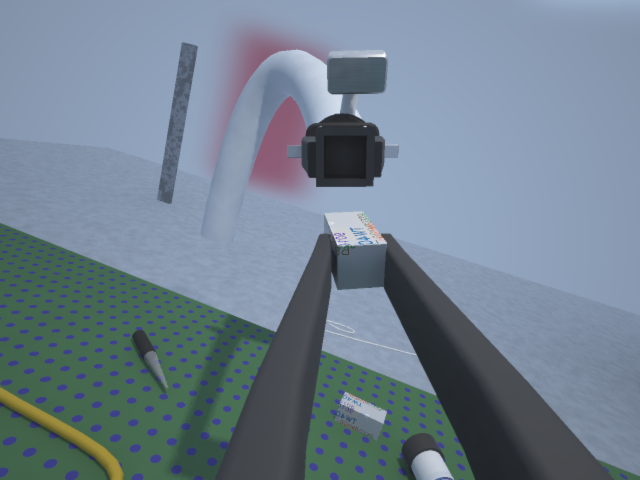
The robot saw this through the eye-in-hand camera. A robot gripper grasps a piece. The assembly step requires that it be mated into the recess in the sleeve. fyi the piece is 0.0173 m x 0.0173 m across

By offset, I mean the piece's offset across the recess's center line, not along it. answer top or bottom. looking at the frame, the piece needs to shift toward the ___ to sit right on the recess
top

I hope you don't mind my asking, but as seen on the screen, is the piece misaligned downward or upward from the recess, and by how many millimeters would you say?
Downward, 32 mm

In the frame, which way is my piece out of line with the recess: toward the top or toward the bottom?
bottom

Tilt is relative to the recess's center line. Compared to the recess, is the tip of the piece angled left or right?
Left.

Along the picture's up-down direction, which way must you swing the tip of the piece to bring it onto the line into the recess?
Downward
